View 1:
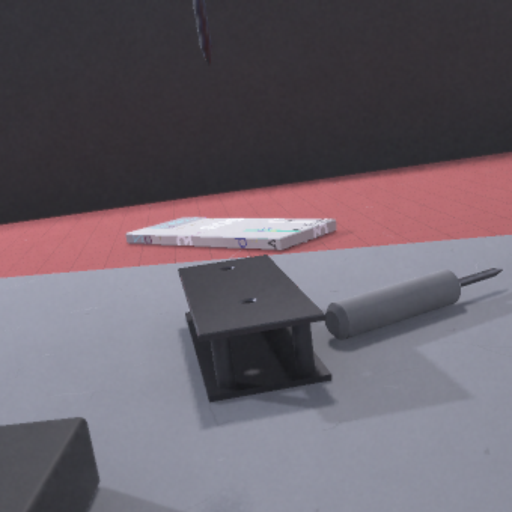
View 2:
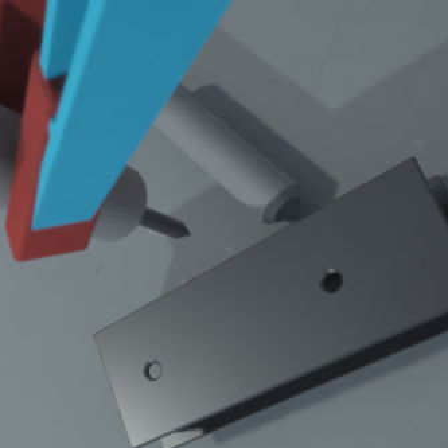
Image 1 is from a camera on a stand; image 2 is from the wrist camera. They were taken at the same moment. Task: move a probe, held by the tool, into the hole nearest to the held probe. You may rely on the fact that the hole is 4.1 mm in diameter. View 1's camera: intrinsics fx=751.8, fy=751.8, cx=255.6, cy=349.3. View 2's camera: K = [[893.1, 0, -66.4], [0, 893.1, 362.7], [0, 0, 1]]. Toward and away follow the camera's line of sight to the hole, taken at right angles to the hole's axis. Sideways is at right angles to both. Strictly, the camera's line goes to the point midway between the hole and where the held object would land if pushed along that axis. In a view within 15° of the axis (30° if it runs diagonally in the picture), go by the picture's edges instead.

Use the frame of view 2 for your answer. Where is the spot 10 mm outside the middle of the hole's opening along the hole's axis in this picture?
[312, 274]
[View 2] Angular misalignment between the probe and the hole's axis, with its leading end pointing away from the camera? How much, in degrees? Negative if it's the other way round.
3
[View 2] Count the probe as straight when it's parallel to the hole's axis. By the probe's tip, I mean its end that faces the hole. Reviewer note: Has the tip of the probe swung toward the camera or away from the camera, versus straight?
The tip has swung 3° away from the camera.
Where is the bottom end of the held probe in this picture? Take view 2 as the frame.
[189, 234]
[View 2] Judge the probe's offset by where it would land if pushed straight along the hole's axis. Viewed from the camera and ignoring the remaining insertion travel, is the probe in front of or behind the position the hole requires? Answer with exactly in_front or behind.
in_front
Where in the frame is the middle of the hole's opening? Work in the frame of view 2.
[331, 281]
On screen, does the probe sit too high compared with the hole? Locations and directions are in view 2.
No
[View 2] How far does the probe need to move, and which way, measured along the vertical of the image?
1.1 mm toward the top
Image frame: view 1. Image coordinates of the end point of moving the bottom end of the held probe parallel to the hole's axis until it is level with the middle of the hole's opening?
[242, 301]
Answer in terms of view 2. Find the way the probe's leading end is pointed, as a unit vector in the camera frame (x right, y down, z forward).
[0.66, 0.07, 0.75]
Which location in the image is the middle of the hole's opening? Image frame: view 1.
[247, 301]
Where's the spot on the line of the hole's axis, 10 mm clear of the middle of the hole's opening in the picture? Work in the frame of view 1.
[242, 265]
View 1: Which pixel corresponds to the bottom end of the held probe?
[209, 65]
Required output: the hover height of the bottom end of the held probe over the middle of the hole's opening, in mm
61.8
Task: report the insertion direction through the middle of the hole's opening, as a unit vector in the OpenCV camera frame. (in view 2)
[0.70, 0.08, 0.71]
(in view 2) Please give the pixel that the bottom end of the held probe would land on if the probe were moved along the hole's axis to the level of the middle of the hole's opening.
[333, 287]
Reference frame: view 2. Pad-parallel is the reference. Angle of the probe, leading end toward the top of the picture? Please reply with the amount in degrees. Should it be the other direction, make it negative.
3
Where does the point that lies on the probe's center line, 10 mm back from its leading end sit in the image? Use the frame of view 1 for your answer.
[202, 22]
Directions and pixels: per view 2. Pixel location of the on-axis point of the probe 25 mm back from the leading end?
[111, 203]
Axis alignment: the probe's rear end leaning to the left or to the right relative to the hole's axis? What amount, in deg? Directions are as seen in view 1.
2° left
